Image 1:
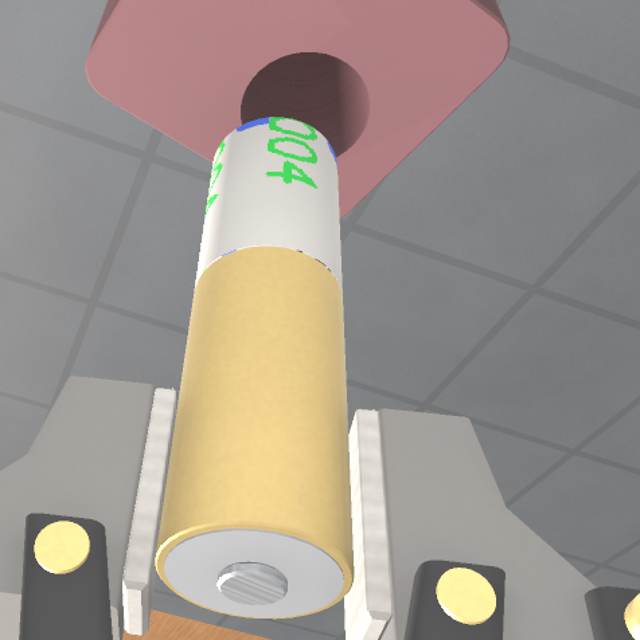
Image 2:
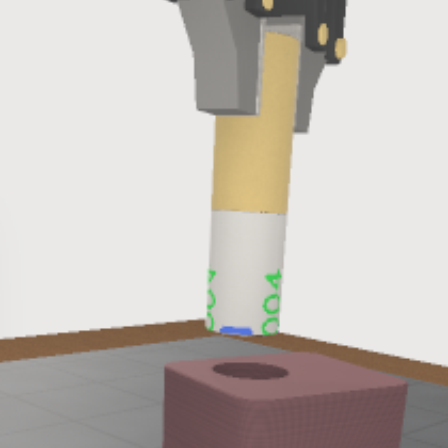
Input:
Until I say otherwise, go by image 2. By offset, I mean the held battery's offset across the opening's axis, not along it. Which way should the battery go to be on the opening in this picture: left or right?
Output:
right

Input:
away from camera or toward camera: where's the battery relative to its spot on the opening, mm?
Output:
away from camera, 6 mm

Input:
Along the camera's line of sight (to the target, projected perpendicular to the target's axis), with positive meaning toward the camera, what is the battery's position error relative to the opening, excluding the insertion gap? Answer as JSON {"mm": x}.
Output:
{"mm": -6}

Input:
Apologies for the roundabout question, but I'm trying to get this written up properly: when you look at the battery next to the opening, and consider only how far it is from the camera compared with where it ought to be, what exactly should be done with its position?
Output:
Move it closer to the camera
